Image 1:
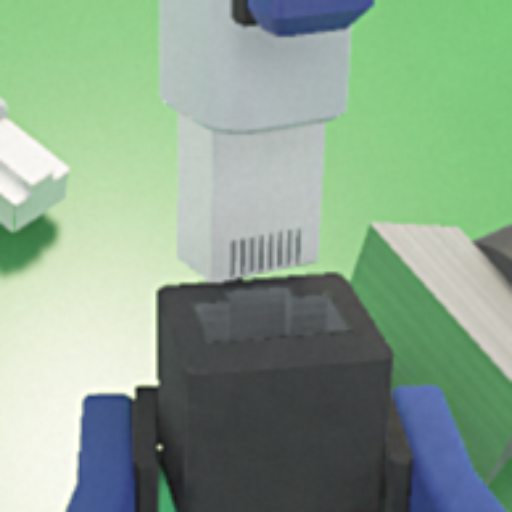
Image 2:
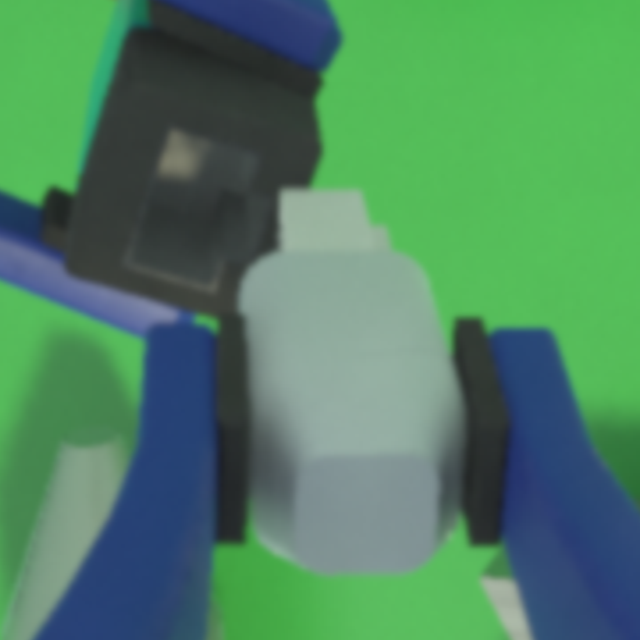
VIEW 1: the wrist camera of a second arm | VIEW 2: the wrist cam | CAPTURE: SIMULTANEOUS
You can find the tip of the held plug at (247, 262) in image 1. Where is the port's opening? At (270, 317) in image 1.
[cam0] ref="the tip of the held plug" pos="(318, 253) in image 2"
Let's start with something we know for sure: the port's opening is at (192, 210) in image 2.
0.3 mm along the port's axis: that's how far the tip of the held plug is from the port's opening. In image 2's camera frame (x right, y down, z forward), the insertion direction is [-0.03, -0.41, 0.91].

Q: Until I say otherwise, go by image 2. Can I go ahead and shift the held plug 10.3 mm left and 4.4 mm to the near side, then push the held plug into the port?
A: Not yet. Roll the held plug 17.8 degrees clockwise, as seen from its tail end. Then make that move, and guide it straight in.
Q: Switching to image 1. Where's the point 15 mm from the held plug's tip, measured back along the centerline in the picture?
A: (251, 107)
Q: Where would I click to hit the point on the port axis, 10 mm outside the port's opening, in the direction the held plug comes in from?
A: (273, 211)
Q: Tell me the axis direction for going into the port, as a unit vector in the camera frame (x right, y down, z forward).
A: [0.00, 0.87, 0.49]
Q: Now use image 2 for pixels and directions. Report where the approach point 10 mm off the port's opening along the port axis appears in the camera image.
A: (191, 256)
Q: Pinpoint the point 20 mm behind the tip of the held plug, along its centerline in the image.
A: (338, 361)
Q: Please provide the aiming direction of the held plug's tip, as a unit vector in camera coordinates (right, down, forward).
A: [-0.05, -0.43, 0.90]
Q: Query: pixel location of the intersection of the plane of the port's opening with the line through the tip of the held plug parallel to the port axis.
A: (318, 251)
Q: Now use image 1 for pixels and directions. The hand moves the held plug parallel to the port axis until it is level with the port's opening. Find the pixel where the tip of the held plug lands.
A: (247, 265)
